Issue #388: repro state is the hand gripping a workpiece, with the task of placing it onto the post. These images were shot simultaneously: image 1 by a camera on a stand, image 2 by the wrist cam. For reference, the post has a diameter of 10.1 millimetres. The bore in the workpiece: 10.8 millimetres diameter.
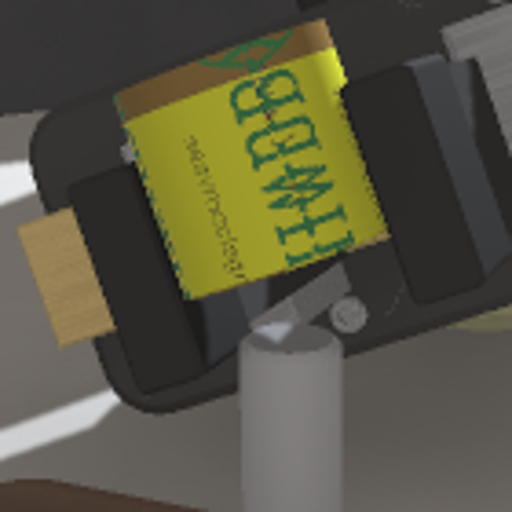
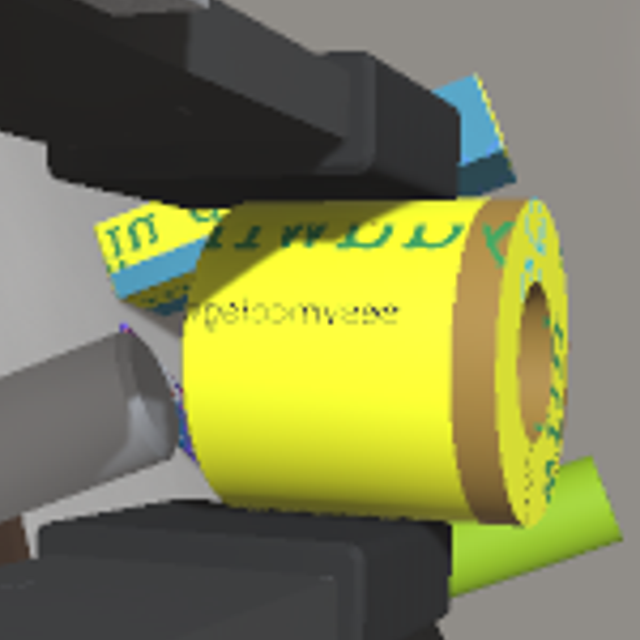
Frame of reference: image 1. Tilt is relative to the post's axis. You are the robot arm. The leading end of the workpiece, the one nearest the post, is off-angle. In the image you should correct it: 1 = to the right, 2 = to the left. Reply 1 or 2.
2

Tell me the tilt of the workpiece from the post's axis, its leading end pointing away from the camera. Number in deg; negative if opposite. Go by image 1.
-15

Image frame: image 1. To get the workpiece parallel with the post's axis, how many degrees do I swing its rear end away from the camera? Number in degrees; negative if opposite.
-15
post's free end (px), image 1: (290, 338)
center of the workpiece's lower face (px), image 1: (291, 262)
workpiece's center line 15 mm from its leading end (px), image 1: (239, 117)
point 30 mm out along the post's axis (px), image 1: (286, 38)
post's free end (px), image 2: (155, 391)
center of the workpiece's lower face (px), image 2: (246, 355)
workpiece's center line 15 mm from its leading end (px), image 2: (448, 360)
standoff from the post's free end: 8 mm
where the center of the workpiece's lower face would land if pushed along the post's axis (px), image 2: (151, 391)
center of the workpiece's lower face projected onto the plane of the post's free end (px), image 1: (292, 334)

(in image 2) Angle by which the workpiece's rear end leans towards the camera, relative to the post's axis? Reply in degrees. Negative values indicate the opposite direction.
14

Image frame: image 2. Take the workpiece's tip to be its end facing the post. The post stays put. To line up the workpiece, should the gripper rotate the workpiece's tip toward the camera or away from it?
Rotate the tip 14° toward the camera.
